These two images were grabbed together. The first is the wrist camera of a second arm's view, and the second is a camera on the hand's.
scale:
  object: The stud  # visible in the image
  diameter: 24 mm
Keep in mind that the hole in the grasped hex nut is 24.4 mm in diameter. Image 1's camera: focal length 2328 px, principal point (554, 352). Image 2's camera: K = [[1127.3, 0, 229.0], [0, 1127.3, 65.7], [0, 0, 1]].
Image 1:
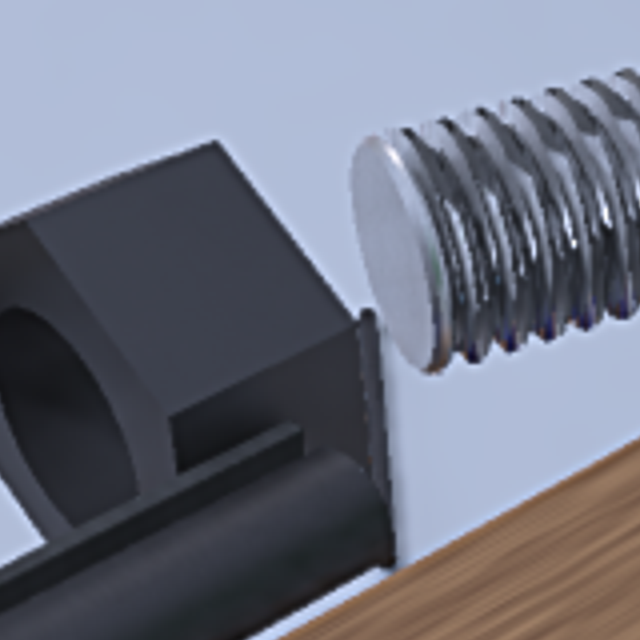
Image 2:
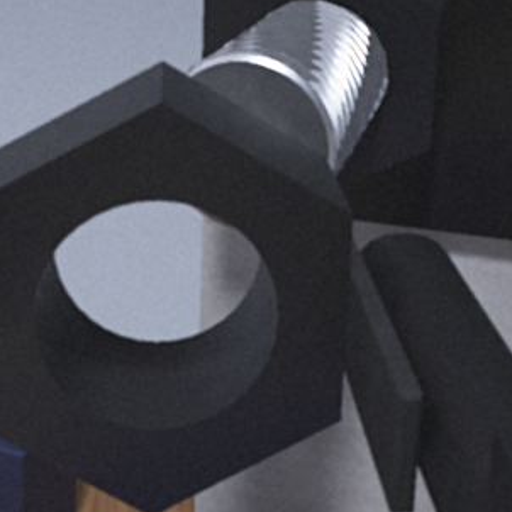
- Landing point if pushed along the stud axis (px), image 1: (377, 306)
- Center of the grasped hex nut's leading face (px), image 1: (245, 343)
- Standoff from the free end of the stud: 14 mm
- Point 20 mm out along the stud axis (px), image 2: (195, 196)
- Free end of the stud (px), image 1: (390, 258)
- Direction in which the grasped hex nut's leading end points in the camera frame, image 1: [0.74, -0.39, 0.55]
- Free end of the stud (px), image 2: (243, 145)
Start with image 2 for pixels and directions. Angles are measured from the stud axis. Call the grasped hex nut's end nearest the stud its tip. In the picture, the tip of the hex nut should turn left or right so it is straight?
right
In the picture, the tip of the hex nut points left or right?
left
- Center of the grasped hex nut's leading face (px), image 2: (158, 244)
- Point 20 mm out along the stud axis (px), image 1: (184, 314)
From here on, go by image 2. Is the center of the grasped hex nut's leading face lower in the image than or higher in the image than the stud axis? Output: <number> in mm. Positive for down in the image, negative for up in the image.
9
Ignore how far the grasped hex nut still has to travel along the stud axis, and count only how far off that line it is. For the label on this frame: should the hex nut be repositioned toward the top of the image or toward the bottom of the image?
Top
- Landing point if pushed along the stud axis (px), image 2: (193, 207)
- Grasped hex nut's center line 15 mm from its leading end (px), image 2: (156, 296)
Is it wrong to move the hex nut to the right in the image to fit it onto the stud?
No
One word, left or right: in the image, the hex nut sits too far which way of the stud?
left
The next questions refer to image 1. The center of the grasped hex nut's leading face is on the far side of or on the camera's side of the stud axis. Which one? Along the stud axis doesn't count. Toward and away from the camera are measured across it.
Far side
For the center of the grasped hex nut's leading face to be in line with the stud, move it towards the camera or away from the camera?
Towards
